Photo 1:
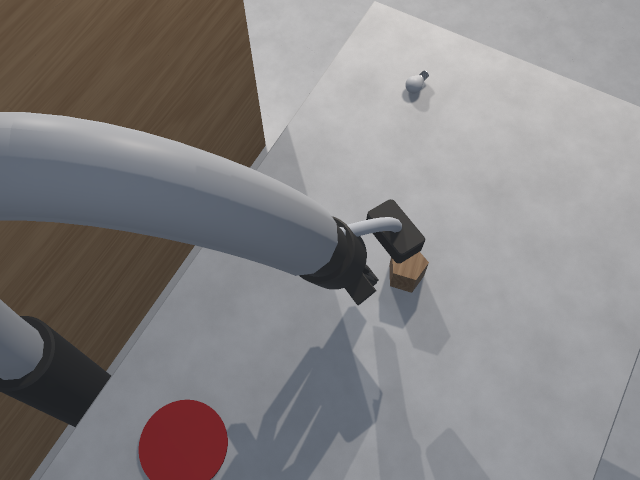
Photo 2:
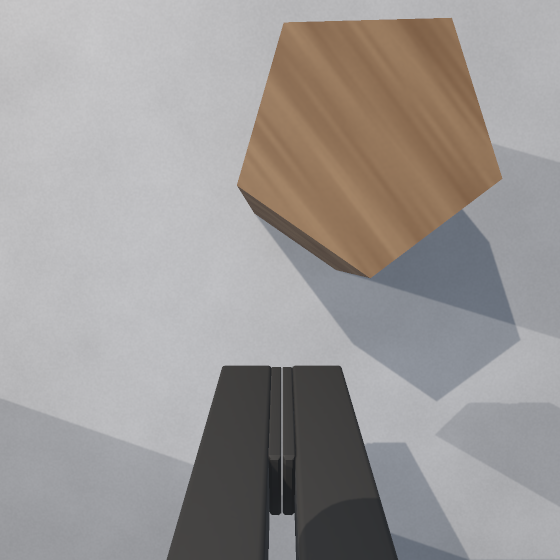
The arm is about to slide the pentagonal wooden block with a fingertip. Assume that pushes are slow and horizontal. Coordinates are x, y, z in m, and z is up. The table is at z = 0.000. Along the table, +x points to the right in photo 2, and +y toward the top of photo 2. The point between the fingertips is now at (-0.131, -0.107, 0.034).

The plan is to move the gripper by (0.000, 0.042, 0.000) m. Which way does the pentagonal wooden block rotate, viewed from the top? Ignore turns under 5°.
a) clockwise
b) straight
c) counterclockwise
a
